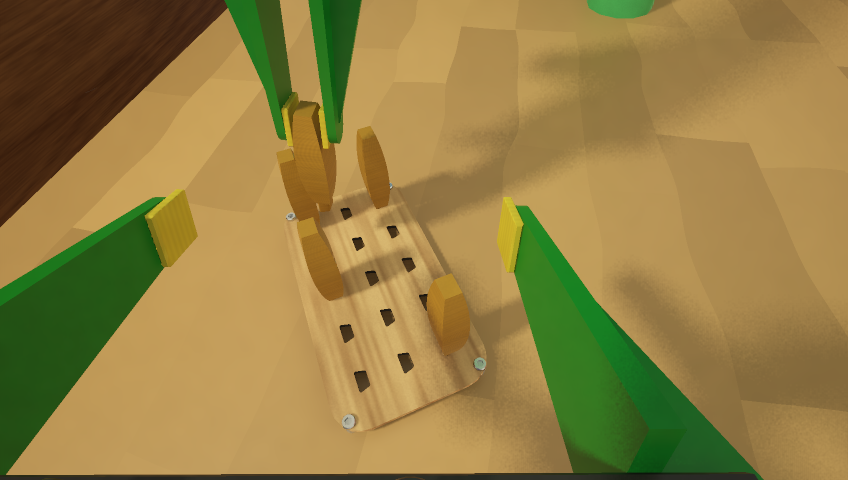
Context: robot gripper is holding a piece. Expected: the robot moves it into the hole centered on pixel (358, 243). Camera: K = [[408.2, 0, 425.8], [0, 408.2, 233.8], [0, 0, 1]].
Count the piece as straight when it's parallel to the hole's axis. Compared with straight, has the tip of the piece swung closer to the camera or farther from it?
farther
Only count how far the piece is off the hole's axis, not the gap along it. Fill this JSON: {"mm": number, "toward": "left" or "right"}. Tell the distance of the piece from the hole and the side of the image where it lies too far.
{"mm": 9.1, "toward": "left"}
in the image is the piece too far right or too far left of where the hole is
too far left
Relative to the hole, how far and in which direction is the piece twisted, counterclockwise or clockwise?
It's twisted 29° clockwise.
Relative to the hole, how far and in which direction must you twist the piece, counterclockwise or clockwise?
Twist it 29° counterclockwise.
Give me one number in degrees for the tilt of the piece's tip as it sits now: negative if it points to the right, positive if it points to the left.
+4°
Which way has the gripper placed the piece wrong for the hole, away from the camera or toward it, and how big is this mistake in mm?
Away from the camera, 4.0 mm.
